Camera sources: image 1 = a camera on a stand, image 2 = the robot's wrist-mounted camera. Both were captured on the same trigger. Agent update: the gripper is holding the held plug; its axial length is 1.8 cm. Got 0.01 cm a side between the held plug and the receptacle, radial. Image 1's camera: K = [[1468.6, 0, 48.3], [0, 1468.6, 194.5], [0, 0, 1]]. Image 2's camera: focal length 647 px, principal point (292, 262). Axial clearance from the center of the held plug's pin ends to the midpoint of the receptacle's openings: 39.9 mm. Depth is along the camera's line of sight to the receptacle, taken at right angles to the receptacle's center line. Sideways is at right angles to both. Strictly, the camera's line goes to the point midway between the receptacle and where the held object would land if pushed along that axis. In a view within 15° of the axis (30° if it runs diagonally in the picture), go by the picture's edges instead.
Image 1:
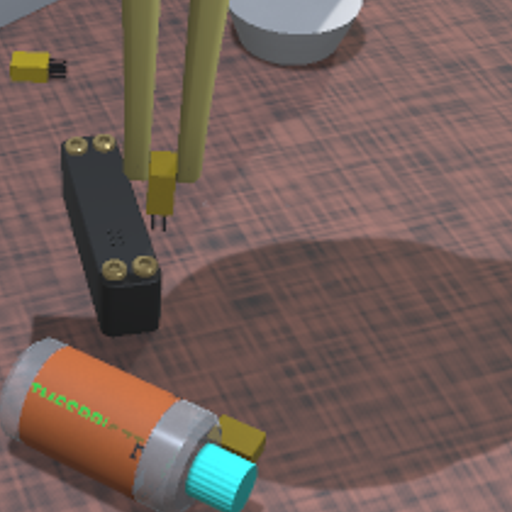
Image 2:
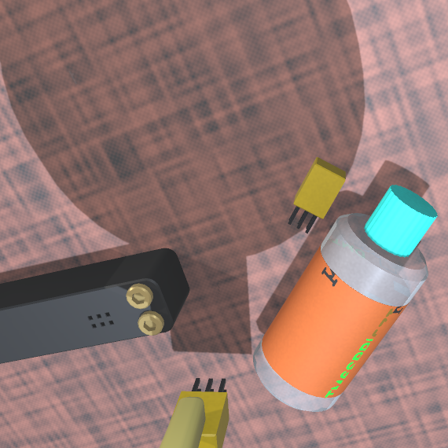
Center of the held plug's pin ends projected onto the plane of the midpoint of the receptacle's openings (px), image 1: (153, 342)

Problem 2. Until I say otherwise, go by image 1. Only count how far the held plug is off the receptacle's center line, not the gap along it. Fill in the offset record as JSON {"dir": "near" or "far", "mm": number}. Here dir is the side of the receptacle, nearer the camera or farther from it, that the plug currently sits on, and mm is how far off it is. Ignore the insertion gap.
{"dir": "near", "mm": 39.0}

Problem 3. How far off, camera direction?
39.0 mm too close to the camera.

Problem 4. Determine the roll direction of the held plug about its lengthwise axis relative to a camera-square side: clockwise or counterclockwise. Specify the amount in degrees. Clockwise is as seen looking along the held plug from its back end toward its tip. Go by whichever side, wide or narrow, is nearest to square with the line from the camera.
Can't tell exactly from this view: somewhere between 27 degrees clockwise and 13 degrees counterclockwise. I'd look again from closer, or from another side.
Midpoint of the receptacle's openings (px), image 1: (116, 237)
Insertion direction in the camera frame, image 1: [0.02, 0.76, 0.64]
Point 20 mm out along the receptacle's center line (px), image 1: (116, 180)

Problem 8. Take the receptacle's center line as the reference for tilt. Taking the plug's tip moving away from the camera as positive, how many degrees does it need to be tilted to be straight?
-2°
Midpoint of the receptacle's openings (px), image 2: (100, 320)
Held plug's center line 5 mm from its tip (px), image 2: (206, 400)
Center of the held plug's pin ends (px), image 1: (158, 222)
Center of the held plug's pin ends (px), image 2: (211, 385)

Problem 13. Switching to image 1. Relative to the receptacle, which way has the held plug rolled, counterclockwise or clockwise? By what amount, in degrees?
Clockwise, 14 degrees
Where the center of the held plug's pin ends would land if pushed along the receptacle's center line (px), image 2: (243, 287)
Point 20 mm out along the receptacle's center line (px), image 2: (70, 364)

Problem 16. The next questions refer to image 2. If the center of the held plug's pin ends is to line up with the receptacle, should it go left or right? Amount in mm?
Left, 28.6 mm

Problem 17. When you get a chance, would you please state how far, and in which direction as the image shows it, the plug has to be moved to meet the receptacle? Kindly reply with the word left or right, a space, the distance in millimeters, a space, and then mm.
left 28.6 mm
